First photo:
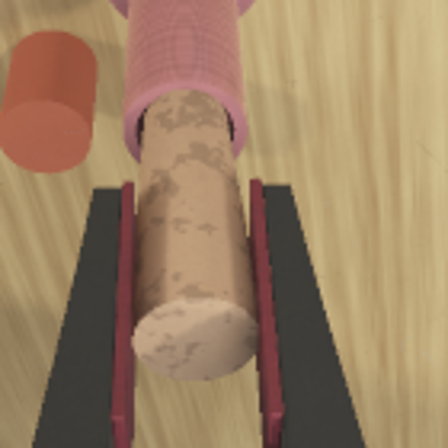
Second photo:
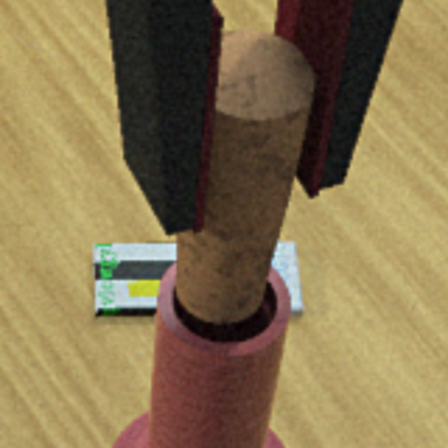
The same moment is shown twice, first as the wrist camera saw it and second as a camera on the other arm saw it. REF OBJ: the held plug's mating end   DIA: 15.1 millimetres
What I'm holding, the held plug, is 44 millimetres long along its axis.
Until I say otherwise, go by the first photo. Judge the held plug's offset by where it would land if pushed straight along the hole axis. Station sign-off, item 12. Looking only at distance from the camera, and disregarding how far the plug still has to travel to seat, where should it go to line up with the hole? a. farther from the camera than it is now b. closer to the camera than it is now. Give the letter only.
a
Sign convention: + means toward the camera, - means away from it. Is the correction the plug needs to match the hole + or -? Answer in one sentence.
The correction is -.
